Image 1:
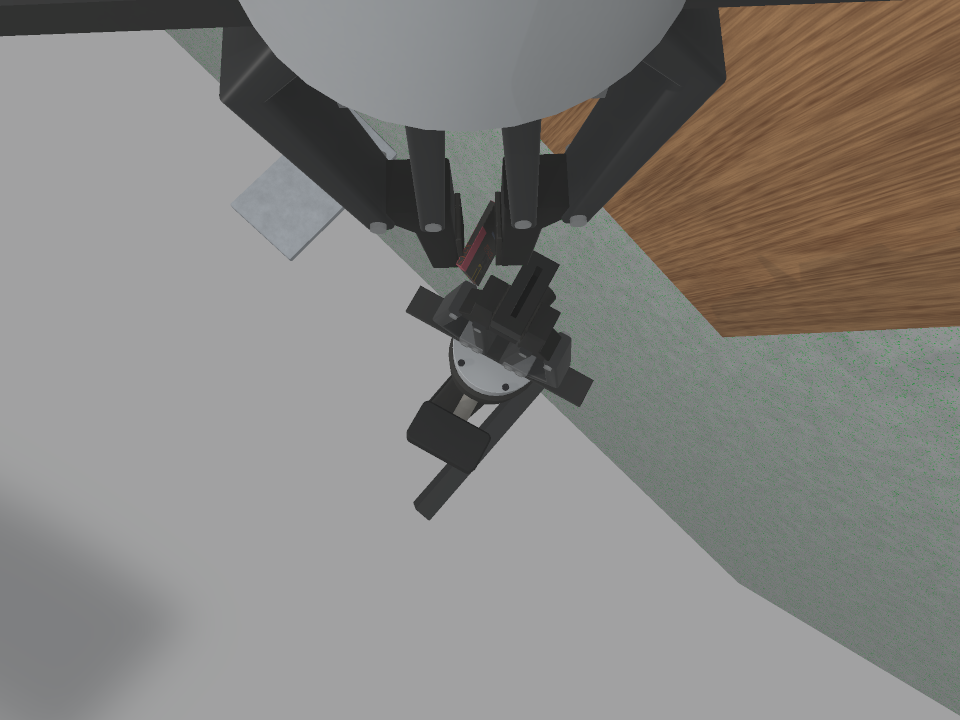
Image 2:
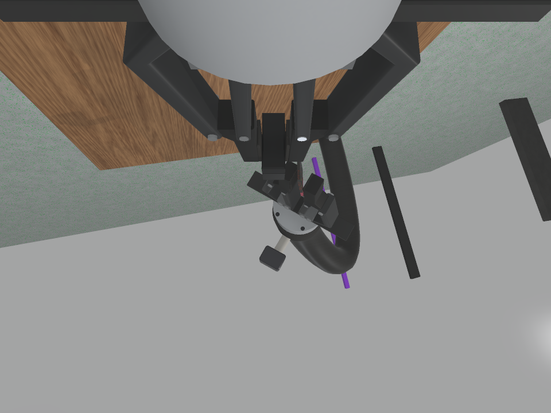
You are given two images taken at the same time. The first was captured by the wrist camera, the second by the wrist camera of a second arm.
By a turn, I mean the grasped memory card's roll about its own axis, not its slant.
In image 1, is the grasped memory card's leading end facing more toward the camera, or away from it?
Away
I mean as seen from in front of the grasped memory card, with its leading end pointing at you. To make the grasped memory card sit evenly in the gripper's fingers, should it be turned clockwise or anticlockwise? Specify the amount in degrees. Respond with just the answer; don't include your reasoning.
Clockwise, 31°
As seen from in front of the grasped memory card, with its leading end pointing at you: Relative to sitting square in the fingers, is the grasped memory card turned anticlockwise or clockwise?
Anticlockwise
